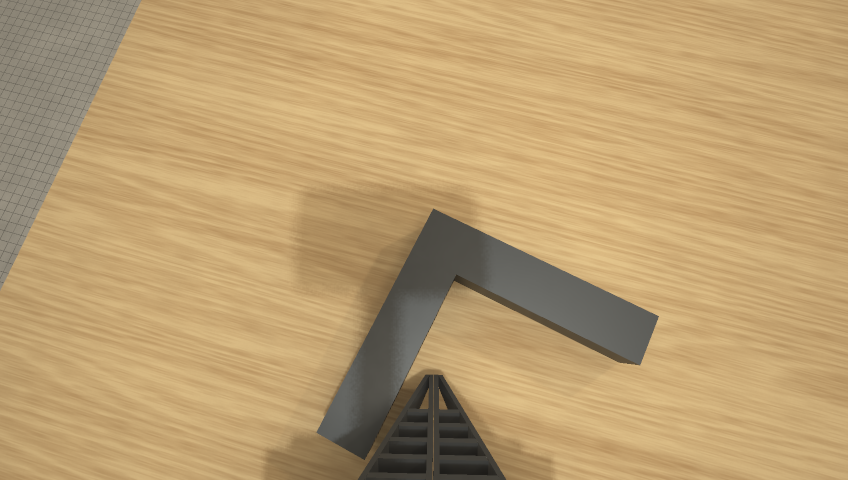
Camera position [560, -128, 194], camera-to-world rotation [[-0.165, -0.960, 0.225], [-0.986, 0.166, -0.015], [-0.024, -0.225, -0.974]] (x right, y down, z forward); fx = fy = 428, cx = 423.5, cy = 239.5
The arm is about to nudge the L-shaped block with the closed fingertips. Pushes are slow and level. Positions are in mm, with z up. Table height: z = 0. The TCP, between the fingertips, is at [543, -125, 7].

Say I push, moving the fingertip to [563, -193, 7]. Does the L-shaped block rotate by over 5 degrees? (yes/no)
yes

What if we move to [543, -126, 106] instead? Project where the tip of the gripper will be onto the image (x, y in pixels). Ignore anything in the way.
[437, 429]
